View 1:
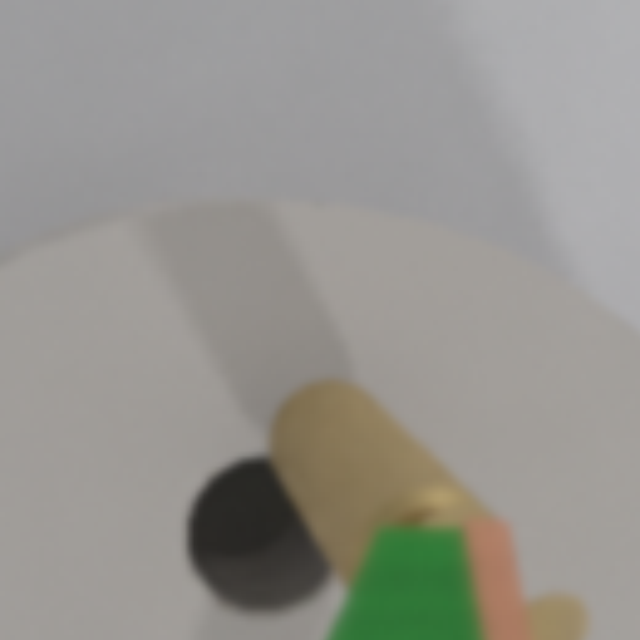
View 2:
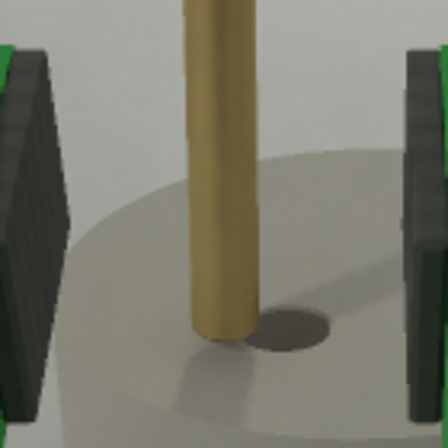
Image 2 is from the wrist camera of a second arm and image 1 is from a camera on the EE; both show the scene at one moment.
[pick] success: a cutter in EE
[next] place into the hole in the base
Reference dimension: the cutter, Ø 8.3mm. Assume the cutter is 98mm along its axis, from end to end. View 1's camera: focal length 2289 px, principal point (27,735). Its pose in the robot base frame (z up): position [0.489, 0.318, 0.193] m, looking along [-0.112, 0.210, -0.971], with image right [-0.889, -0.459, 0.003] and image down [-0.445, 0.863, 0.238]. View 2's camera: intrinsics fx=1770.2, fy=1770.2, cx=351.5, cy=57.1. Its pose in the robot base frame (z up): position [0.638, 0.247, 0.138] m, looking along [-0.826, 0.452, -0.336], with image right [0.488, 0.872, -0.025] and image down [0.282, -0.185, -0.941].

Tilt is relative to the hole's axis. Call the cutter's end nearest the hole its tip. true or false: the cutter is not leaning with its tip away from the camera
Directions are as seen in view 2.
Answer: true

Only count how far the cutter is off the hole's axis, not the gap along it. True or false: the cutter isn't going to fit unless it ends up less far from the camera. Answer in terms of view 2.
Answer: False

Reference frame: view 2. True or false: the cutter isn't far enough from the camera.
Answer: True

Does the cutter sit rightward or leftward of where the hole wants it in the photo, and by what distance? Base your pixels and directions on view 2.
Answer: Leftward, 7.4 mm

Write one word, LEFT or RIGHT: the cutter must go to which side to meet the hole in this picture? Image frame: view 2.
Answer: RIGHT

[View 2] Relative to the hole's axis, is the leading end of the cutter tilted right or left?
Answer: Left

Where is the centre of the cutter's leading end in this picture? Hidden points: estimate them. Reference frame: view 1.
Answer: (327,438)

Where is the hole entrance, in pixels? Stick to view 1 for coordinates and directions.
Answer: (265,534)

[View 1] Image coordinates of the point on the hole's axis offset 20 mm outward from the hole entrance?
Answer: (298,584)

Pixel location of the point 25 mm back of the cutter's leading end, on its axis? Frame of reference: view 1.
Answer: (379,504)

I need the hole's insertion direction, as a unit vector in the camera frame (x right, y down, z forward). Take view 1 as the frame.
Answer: [0.00, -0.24, 0.97]

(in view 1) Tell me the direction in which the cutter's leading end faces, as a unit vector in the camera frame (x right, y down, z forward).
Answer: [0.01, -0.28, 0.96]

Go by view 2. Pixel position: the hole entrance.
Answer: (285,328)

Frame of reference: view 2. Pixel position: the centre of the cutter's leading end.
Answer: (225,330)

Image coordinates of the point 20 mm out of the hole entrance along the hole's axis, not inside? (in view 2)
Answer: (279,179)

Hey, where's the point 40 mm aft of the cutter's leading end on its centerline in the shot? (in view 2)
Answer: (219,15)

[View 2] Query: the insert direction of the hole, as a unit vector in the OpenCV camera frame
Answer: [0.03, 0.94, 0.34]

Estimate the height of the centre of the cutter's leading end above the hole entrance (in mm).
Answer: 1.8 mm

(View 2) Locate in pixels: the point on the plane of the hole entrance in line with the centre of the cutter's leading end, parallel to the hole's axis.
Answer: (226,343)

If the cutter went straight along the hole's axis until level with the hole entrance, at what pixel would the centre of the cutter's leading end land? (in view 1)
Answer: (324,436)

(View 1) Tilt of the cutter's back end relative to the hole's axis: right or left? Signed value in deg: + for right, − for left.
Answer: -0.5

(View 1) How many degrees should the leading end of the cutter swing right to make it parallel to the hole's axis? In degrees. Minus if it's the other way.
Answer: -0.5
